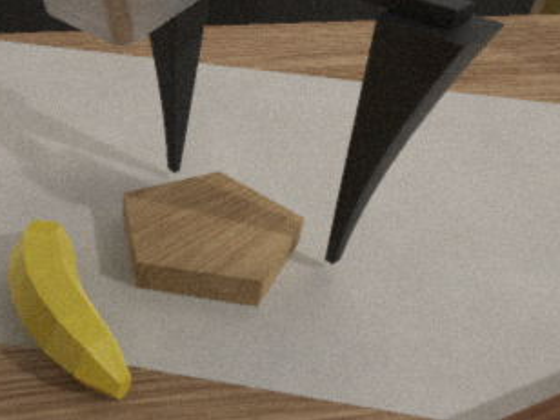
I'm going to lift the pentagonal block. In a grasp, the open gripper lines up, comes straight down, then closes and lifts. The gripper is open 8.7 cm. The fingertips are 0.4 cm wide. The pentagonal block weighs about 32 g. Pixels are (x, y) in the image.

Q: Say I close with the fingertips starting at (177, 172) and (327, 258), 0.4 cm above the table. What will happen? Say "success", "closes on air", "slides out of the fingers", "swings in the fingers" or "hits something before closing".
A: success
